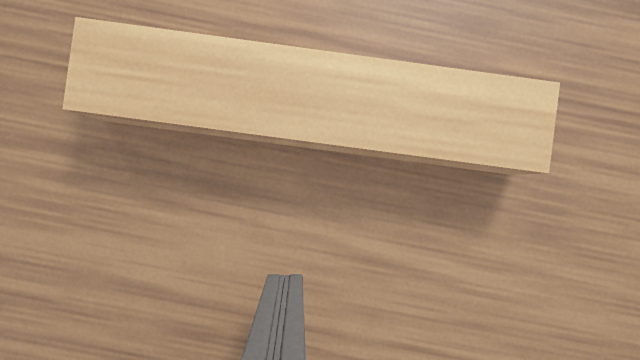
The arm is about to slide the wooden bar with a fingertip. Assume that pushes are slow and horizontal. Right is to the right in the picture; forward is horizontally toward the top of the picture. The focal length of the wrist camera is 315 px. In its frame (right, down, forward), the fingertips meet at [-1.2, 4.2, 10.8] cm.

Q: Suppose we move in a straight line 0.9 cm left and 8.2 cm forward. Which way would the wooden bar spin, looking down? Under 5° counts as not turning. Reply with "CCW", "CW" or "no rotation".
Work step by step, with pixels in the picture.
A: The push goes from [285, 301] to [259, 64].
In the picture, it goes mostly up.
The center of mass is at [314, 103].
The push's line passes left of the center of mass.
Pushing up, left of the center of mass, turns it clockwise.
Answer: CW
